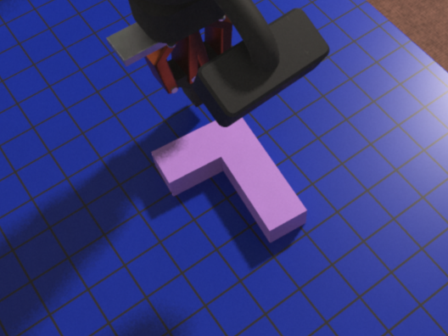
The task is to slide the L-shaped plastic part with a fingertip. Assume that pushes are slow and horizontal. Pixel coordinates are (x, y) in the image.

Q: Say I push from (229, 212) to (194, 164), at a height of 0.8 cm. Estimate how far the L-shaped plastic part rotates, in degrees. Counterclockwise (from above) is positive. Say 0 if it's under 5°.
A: -11

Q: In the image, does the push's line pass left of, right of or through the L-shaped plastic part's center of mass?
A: Left of it

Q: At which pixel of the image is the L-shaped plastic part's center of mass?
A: (233, 170)

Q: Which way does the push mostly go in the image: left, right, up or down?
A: up
